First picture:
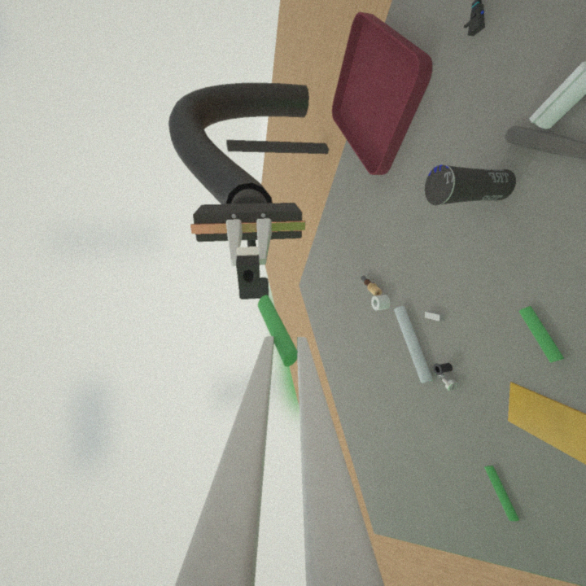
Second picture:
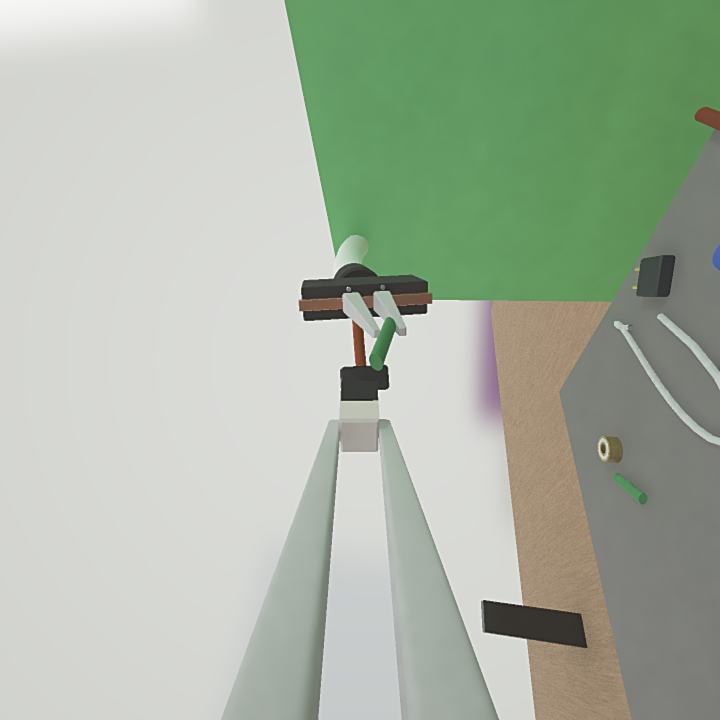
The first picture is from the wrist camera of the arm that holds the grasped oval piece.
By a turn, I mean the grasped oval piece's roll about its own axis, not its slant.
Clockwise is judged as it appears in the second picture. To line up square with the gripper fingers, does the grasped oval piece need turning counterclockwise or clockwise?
clockwise

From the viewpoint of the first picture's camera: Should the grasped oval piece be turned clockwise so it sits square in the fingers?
no

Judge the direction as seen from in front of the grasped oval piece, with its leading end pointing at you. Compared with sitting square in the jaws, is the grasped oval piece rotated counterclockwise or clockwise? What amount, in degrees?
counterclockwise, 21.0°
